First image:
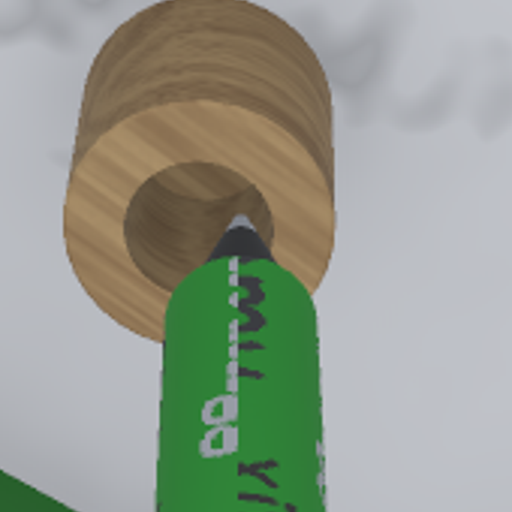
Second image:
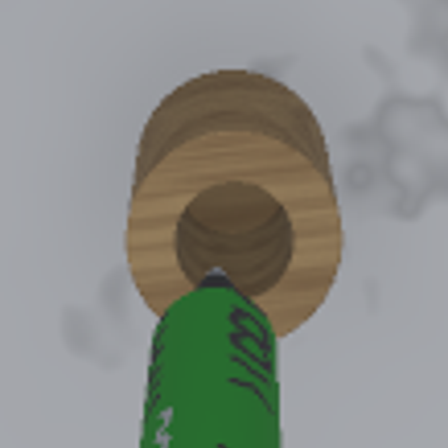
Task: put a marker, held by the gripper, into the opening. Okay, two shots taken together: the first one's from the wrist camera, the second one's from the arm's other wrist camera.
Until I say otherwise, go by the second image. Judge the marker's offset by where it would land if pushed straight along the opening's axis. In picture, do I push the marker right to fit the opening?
Yes

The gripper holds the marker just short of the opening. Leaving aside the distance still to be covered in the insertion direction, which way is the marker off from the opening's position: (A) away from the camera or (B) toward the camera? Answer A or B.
A
